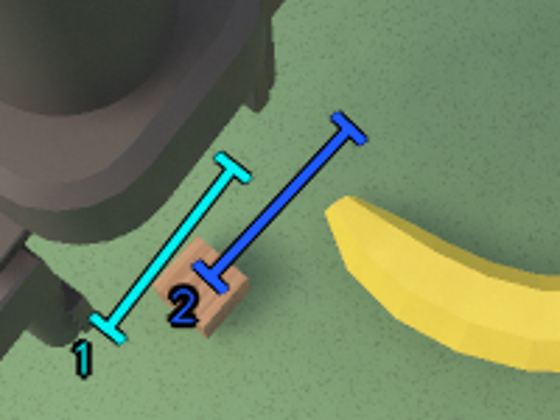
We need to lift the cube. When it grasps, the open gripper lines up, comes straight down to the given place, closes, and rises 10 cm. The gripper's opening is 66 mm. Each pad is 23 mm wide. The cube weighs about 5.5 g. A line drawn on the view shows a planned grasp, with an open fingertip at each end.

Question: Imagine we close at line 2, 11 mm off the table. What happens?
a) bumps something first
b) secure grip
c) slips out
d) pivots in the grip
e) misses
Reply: a
